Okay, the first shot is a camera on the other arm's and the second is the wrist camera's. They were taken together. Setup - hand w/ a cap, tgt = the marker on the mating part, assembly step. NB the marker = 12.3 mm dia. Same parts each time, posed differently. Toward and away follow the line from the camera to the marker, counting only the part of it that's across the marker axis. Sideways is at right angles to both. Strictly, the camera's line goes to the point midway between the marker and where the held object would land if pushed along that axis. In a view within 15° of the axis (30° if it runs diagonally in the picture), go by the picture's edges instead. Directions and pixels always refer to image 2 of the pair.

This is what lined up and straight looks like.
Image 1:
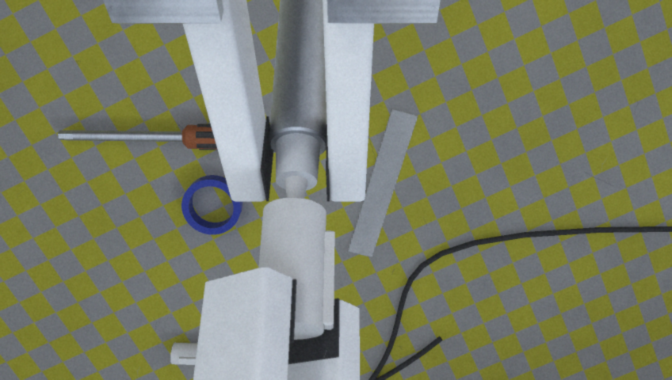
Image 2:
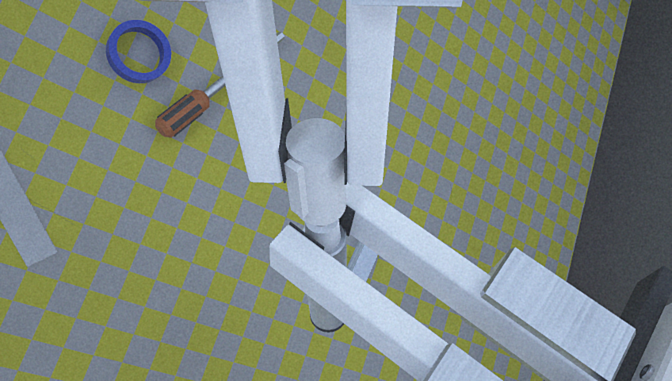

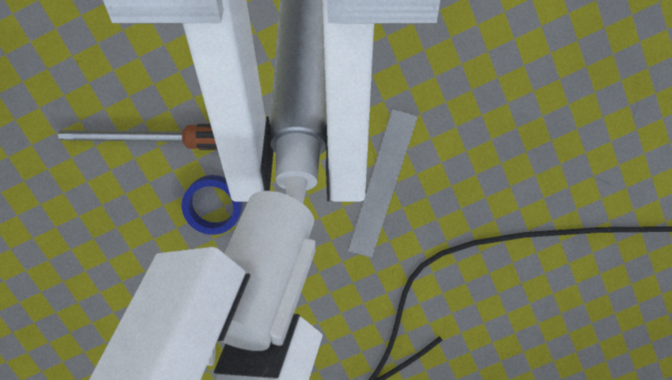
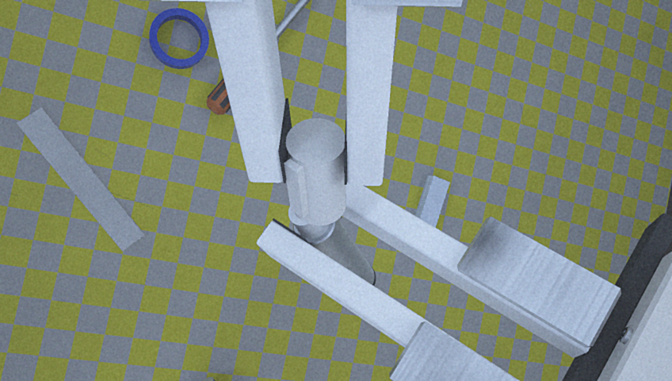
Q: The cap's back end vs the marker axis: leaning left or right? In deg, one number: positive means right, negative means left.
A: 16.7
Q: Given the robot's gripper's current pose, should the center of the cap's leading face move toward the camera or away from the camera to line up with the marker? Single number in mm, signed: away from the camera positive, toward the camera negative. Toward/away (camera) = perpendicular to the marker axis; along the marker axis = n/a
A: 10.7
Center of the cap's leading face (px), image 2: [320, 204]
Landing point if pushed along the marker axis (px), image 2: [327, 213]
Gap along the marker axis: 7.3 mm

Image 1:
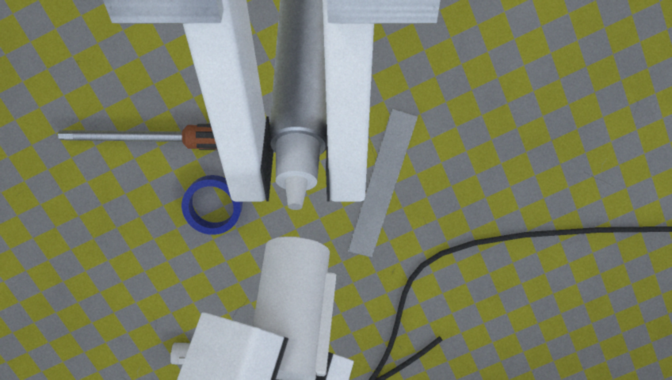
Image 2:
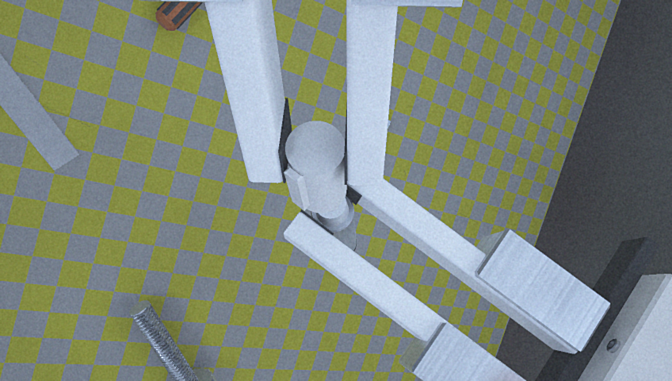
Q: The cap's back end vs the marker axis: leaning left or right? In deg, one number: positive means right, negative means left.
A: 1.0
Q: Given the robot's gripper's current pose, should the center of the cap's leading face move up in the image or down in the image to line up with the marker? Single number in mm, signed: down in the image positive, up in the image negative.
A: 0.0
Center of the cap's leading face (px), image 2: [321, 189]
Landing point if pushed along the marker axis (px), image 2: [323, 197]
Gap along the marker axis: 10.9 mm

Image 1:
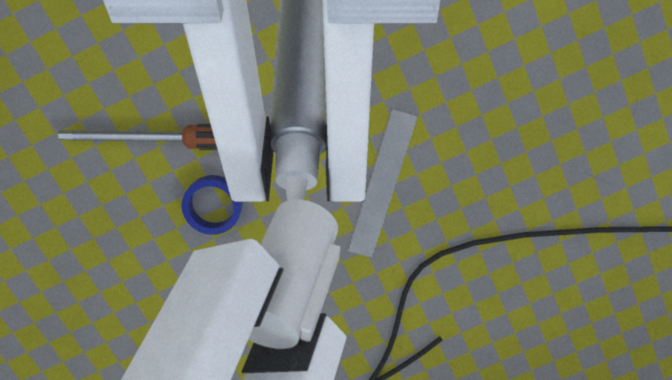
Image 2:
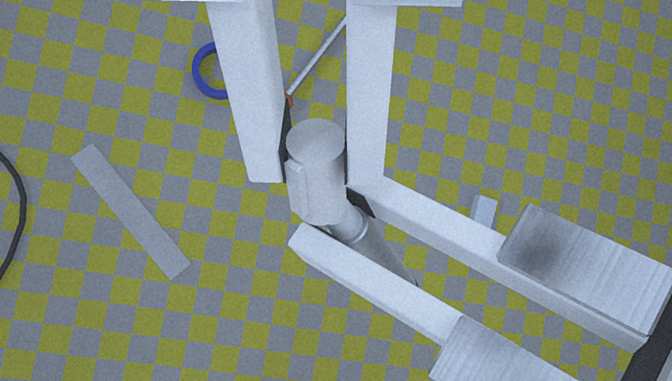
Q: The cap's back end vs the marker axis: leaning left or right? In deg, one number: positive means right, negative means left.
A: 19.0
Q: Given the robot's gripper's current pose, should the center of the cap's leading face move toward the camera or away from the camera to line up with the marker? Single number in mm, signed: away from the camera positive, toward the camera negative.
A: 4.3
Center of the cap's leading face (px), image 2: [320, 204]
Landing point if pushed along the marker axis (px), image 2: [327, 212]
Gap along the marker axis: 5.7 mm

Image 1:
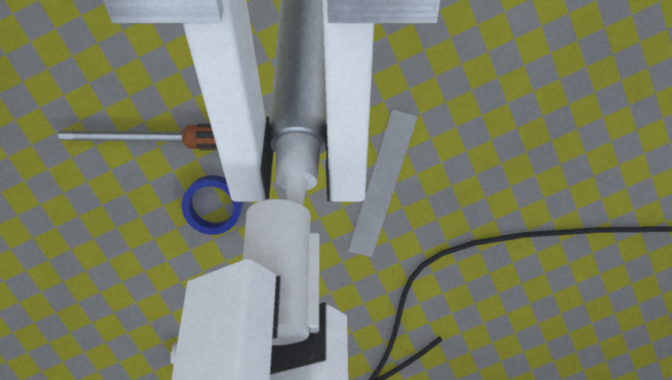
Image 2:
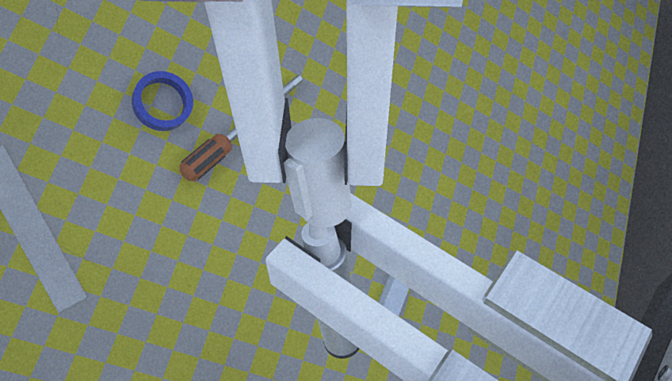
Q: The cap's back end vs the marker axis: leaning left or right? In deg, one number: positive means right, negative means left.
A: 1.0
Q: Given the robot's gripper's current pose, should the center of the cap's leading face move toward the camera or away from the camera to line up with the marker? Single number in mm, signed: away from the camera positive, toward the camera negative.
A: -1.3
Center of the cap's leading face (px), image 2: [325, 206]
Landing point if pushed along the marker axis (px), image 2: [327, 212]
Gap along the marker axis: 3.2 mm
